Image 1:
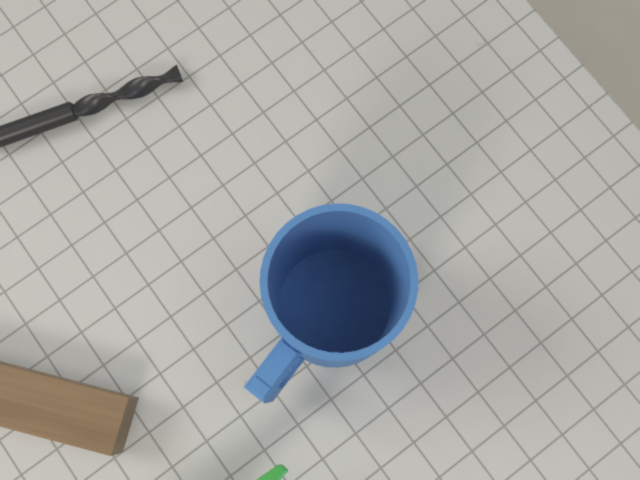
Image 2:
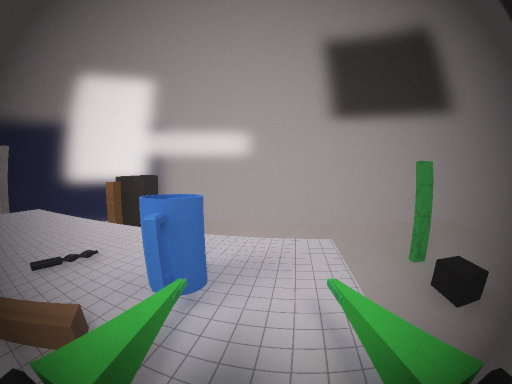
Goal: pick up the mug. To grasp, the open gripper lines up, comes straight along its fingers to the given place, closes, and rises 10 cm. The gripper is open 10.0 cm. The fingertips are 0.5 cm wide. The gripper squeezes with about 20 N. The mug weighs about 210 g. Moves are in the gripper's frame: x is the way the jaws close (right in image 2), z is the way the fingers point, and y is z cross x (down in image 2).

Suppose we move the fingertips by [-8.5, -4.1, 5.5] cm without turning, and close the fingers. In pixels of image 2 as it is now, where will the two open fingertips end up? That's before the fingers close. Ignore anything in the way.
[126, 211] and [218, 213]

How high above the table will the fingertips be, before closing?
8.5 cm

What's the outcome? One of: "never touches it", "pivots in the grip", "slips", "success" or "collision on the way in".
success

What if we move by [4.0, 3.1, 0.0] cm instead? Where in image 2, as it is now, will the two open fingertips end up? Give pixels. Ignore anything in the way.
[243, 318] and [366, 307]

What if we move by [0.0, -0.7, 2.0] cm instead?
[193, 263] and [320, 262]

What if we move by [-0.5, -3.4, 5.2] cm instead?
[196, 222] and [306, 222]

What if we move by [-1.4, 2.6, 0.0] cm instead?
[174, 308] and [304, 312]

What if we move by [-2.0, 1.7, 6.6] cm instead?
[189, 266] and [286, 267]

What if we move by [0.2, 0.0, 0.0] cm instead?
[189, 282] and [329, 281]

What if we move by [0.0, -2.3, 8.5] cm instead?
[210, 225] and [303, 225]
